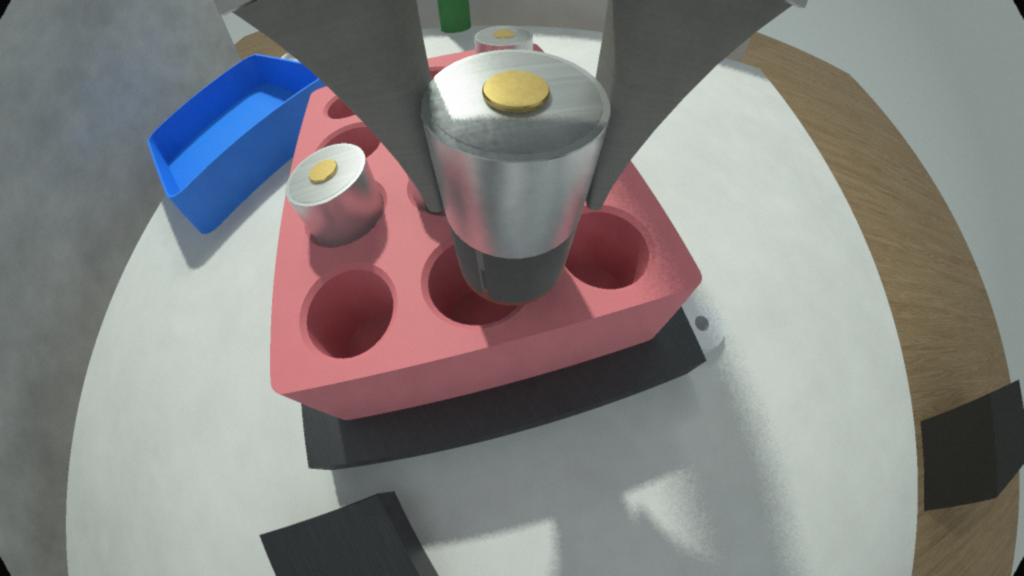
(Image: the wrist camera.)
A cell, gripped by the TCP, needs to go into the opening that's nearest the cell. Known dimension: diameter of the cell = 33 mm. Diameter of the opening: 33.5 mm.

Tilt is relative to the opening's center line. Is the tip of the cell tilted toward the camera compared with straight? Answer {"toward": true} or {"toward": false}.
{"toward": false}
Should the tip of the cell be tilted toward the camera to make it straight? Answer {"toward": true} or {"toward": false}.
{"toward": true}
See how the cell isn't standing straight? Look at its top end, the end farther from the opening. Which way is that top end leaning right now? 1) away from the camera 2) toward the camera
2
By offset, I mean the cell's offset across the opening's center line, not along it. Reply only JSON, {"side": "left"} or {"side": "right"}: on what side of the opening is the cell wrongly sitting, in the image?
{"side": "right"}
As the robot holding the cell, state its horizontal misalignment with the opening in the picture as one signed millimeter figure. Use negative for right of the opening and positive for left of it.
-11.9 mm
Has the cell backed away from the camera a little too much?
Yes
